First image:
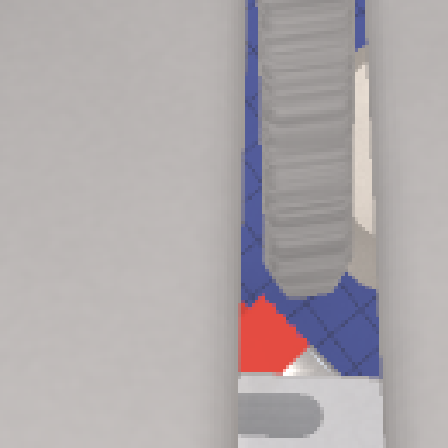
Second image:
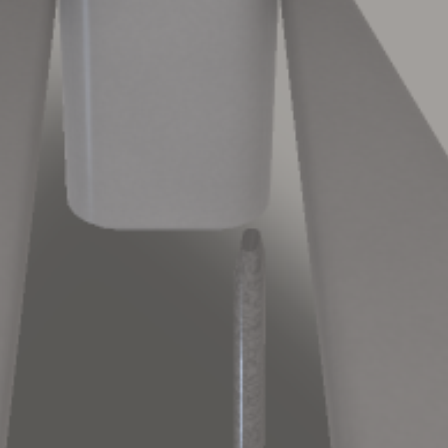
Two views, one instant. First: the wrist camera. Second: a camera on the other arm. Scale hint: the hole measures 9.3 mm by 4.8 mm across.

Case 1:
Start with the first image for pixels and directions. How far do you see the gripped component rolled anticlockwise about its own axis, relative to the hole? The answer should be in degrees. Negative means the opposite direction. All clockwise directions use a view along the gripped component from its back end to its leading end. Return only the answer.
9
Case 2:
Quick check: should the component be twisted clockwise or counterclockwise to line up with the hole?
clockwise
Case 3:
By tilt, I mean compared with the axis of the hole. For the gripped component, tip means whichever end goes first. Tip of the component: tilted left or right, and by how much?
Right by 3°
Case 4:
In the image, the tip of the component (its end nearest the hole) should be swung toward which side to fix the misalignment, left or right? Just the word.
left
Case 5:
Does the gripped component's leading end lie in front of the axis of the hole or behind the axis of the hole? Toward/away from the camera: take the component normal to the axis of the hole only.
Behind
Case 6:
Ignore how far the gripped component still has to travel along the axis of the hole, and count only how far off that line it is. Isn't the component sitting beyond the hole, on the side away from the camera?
Yes
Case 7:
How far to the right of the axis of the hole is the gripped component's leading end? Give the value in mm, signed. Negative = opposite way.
2.5
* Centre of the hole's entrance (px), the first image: (272, 414)
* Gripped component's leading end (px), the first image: (309, 287)
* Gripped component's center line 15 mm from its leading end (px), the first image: (307, 167)
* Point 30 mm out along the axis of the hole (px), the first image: (287, 185)
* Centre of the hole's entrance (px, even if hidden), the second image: (217, 178)
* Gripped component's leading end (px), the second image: (250, 239)
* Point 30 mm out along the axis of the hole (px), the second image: (214, 358)
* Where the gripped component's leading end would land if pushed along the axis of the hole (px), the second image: (253, 164)
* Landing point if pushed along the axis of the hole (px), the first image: (302, 374)
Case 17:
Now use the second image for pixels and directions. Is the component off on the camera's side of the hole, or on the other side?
the other side
